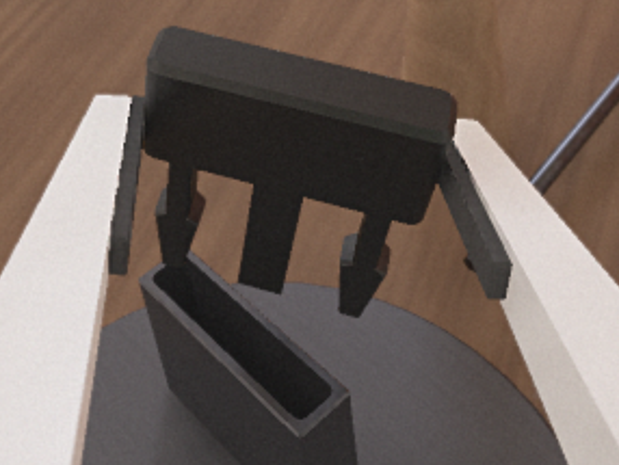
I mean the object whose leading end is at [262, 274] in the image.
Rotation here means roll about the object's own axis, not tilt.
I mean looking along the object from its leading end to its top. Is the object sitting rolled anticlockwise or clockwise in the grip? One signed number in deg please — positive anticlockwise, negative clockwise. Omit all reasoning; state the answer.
13
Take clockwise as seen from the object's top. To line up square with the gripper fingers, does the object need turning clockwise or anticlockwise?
Anticlockwise
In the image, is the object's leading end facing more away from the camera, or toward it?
Away
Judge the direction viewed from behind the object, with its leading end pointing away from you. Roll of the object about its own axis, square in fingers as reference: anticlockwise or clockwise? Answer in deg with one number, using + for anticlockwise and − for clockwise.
-13
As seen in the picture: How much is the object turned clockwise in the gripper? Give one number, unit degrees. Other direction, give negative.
13
